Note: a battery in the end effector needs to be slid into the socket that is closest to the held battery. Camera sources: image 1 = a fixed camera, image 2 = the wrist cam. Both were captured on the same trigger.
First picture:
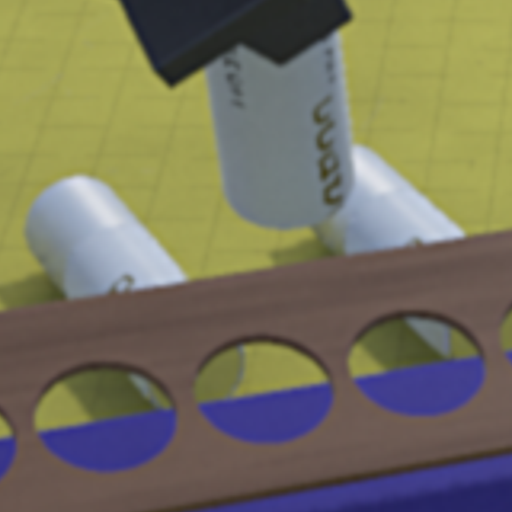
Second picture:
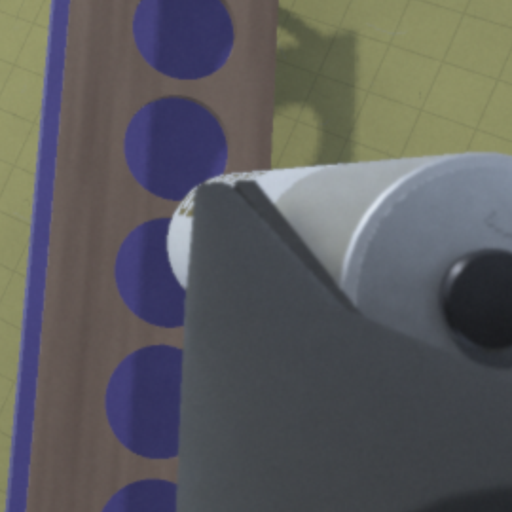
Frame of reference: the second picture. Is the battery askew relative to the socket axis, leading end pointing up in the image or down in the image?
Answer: up
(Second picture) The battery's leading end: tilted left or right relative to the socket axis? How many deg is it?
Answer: right, 2°
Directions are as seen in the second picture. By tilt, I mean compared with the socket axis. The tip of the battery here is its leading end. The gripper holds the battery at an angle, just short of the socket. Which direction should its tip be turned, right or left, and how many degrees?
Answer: Left, 2 degrees
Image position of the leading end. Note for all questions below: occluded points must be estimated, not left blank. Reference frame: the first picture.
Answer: (289, 180)
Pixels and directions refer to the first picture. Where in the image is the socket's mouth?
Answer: (264, 388)
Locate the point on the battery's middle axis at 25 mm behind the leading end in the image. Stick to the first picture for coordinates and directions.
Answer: (275, 75)
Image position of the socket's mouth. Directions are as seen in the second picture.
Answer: (169, 271)
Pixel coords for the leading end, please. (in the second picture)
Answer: (236, 243)
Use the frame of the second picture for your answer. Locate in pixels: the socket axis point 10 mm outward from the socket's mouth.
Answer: (180, 268)
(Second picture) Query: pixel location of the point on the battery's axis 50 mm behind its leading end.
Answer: (371, 273)
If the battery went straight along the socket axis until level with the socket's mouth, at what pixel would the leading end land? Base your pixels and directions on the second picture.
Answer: (165, 267)
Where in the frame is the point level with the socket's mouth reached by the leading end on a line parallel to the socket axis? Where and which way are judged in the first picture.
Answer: (268, 383)
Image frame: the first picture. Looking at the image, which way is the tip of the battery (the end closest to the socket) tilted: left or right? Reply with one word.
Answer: right
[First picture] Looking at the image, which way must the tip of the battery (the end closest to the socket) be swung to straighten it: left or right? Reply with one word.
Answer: left
